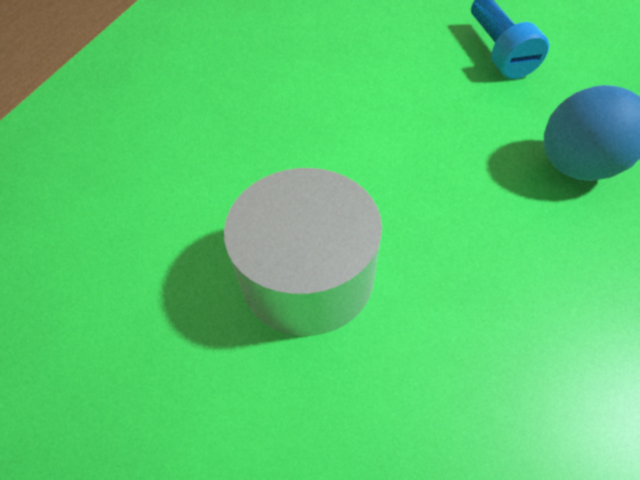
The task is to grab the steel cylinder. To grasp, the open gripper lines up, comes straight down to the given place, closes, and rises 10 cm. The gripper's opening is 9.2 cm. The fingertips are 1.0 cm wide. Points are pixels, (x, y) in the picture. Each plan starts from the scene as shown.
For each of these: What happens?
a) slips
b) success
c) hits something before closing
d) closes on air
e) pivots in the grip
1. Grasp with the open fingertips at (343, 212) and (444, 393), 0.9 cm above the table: c
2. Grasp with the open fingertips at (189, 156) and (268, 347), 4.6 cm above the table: d
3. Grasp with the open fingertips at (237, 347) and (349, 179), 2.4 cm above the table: b
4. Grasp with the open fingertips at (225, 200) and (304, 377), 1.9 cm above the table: a
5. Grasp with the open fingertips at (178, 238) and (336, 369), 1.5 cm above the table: a
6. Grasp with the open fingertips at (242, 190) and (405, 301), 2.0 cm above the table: b
